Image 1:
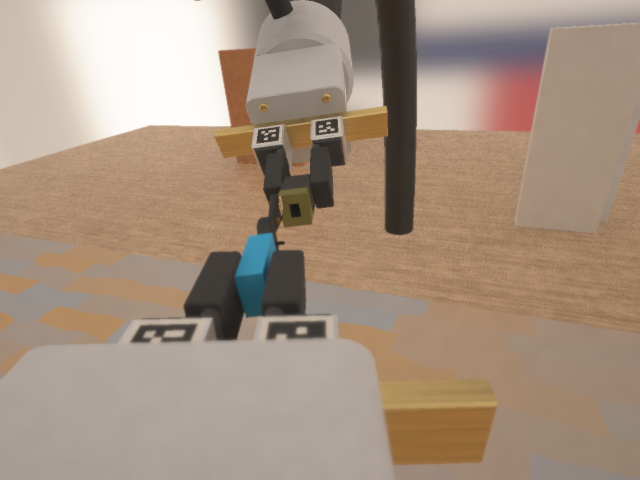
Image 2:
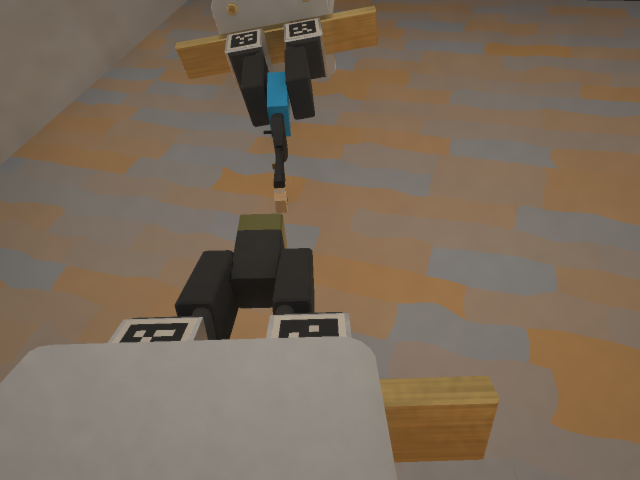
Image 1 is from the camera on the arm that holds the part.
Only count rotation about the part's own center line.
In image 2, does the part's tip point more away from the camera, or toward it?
toward
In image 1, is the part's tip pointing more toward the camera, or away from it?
away
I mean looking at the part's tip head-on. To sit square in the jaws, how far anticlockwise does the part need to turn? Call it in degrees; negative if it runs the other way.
7
